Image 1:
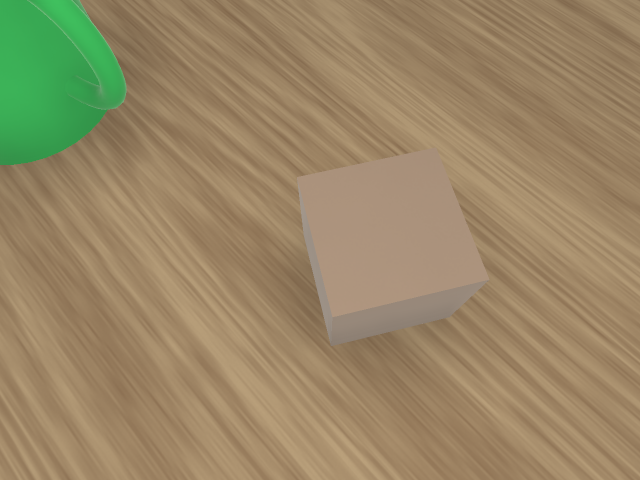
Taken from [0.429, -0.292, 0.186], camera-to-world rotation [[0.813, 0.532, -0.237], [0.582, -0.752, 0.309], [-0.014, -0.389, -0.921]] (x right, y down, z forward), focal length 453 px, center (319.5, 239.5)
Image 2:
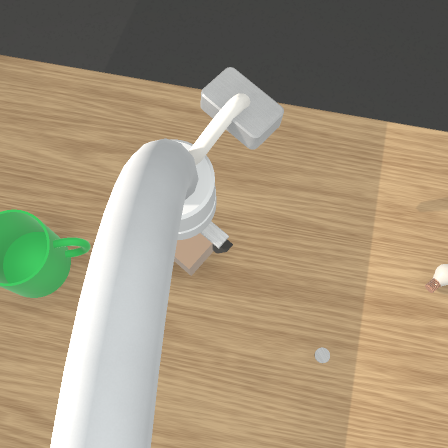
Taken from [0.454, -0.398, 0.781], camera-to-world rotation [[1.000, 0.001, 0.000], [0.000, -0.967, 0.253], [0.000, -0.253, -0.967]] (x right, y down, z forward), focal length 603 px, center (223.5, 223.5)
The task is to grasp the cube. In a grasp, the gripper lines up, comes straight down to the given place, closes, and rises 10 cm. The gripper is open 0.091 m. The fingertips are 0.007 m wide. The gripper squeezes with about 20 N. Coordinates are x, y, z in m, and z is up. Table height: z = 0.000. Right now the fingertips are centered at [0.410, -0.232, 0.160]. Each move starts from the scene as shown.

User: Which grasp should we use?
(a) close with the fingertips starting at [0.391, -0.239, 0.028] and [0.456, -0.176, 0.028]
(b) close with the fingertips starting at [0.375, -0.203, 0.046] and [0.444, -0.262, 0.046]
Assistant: (b)

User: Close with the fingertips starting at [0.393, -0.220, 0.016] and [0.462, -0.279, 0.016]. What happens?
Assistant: A finger hits the cube on the way in.

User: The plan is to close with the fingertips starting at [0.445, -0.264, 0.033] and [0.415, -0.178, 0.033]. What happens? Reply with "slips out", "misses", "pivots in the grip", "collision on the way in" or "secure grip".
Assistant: slips out

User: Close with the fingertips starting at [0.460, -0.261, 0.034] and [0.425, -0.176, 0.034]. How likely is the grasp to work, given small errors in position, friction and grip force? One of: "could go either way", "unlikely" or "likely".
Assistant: unlikely

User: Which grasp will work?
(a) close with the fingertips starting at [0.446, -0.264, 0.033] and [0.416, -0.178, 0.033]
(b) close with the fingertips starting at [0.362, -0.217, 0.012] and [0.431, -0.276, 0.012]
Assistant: (b)
